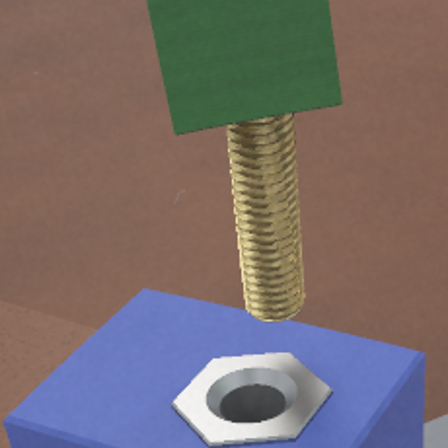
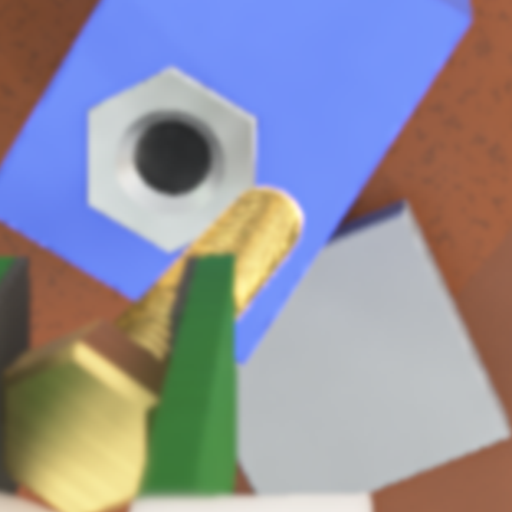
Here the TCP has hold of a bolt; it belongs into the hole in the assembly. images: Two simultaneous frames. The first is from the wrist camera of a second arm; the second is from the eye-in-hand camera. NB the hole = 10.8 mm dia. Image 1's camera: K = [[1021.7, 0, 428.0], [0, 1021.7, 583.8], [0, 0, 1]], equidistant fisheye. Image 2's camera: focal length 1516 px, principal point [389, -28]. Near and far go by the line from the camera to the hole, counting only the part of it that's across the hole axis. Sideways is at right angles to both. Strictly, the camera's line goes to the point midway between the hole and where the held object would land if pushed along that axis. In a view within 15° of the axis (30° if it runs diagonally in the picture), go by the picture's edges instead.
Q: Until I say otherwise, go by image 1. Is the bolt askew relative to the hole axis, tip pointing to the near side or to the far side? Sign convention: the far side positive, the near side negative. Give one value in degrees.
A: 10
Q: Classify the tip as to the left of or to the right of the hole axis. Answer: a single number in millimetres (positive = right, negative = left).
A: 5.3
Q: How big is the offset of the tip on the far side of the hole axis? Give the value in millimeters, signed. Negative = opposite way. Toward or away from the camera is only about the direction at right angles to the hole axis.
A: 13.9
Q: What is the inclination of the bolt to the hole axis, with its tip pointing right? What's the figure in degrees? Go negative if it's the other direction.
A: 1
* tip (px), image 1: [275, 304]
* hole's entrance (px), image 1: [251, 394]
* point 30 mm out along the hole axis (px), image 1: [233, 229]
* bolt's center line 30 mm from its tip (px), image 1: [262, 156]
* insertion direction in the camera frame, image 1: [-0.02, 0.67, 0.75]
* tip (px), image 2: [267, 221]
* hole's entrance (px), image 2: [170, 162]
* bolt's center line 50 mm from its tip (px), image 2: [118, 389]
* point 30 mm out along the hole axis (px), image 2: [124, 242]
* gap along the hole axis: 7.8 mm
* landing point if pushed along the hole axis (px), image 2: [273, 201]
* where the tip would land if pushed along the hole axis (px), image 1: [278, 342]
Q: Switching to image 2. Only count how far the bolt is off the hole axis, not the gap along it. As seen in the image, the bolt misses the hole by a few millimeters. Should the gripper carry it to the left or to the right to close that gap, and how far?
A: To the left, 14.8 mm
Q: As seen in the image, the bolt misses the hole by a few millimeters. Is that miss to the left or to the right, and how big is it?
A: To the right, 14.8 mm
